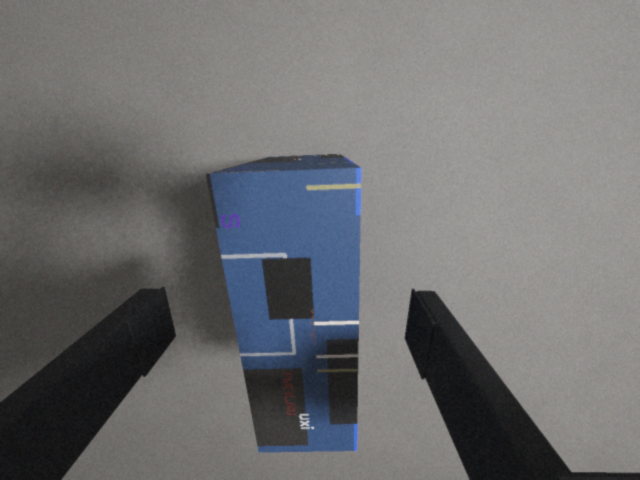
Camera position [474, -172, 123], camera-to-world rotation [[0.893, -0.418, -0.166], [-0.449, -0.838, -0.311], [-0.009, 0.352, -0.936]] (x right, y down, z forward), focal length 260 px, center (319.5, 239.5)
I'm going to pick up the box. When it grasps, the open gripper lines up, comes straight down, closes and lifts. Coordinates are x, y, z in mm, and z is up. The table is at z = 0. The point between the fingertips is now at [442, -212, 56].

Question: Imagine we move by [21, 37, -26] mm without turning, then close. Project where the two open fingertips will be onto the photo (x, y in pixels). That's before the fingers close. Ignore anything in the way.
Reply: [193, 162] and [405, 163]

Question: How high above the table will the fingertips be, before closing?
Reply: 30 mm

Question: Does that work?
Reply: Yes.

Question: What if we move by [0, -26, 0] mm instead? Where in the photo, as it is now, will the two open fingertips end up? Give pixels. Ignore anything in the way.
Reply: [218, 368] and [433, 371]

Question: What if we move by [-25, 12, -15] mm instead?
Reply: [116, 288] and [317, 290]

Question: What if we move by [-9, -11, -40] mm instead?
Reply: [217, 285] and [372, 286]
